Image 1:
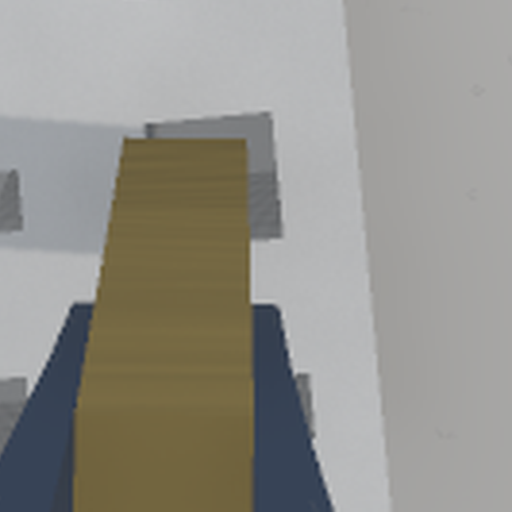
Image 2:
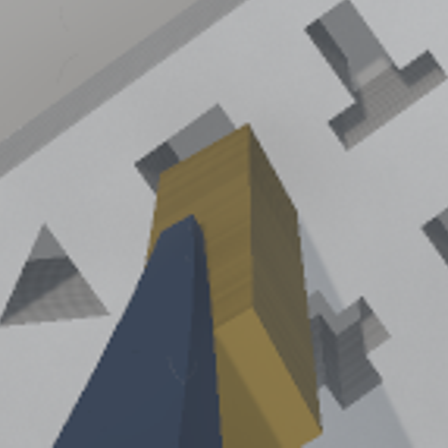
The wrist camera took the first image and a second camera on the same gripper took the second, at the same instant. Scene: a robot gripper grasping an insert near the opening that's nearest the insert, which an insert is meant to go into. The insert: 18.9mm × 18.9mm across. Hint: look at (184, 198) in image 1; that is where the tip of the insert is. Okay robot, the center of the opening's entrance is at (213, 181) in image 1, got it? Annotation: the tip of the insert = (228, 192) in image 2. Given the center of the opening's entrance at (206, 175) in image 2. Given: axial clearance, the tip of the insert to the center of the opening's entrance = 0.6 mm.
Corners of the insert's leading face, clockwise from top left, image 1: (123, 137), (247, 138), (244, 258), (121, 257)
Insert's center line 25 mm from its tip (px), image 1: (177, 297)
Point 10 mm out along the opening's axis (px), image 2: (202, 202)
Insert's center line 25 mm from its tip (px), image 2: (227, 262)
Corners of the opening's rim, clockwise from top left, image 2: (133, 164), (218, 103), (278, 187), (194, 248)
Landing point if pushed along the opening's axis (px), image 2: (228, 190)
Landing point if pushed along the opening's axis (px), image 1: (184, 196)

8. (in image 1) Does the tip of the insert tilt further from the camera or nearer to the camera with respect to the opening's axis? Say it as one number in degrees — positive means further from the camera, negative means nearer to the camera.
-2.3

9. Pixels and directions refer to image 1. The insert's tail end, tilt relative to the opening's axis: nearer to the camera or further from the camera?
Further

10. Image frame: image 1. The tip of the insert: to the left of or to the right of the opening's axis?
Left

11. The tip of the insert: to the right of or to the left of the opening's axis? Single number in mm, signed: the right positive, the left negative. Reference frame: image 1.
-4

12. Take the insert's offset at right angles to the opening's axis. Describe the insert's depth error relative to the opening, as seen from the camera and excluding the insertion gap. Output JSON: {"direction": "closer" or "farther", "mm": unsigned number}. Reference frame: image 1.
{"direction": "farther", "mm": 3}

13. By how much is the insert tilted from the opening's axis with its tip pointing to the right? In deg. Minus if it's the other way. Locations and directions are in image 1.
-0.6

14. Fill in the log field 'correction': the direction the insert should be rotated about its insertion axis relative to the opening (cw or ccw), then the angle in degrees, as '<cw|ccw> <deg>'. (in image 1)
ccw 6.5

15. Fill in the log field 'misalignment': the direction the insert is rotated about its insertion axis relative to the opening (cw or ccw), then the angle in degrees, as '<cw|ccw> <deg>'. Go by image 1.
cw 6.5

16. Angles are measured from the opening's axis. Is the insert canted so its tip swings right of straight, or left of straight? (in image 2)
Left

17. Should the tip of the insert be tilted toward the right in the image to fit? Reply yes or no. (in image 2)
yes
